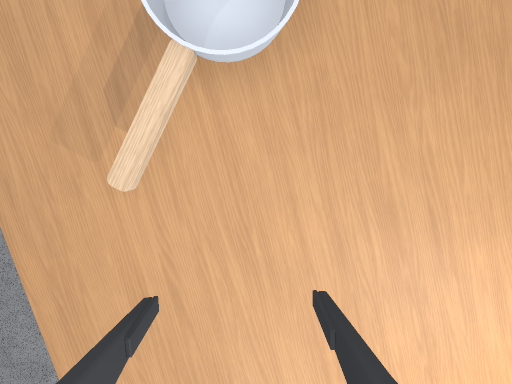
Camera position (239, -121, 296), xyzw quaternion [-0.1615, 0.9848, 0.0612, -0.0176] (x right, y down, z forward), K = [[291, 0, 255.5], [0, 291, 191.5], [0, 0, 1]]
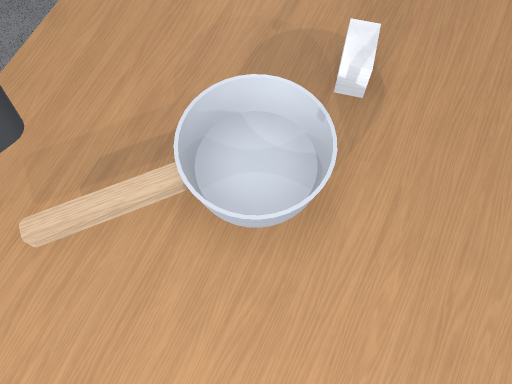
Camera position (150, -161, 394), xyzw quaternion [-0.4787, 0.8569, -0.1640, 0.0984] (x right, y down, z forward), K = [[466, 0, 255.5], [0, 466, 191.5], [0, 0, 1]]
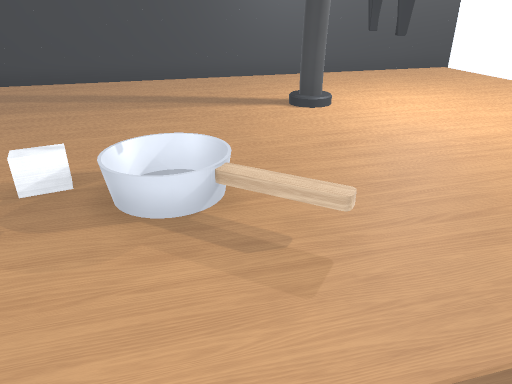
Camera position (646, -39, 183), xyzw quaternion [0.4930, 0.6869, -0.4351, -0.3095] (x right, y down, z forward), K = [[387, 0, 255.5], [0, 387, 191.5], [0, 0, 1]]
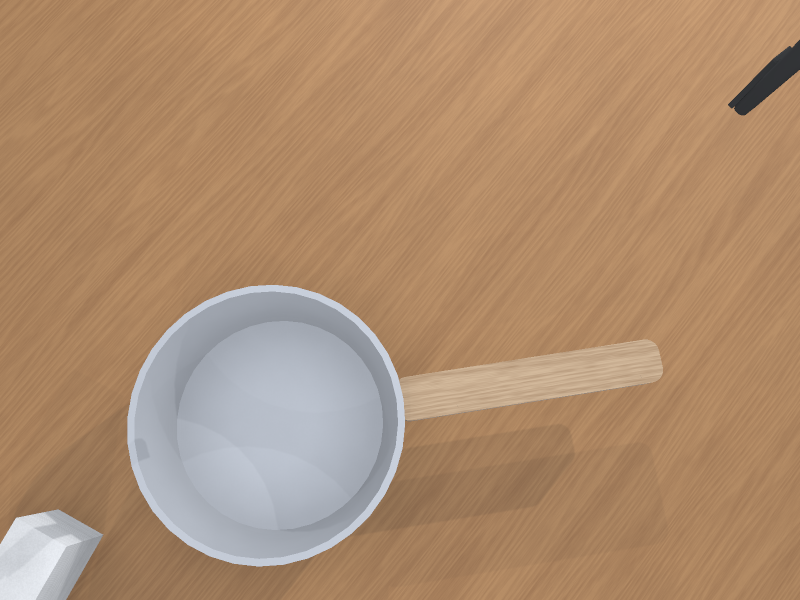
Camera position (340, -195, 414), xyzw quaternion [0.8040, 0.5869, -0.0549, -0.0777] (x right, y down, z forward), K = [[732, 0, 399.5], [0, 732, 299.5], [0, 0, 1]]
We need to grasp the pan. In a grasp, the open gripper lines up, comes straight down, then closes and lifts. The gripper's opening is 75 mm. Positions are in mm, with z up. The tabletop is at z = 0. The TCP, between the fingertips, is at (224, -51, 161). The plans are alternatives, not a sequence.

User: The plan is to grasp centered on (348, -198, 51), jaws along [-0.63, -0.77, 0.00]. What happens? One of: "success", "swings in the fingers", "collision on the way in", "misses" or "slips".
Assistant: misses

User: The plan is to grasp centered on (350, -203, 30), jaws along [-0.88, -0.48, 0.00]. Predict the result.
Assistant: It swings in the fingers, since they grip too far from its center of mass.
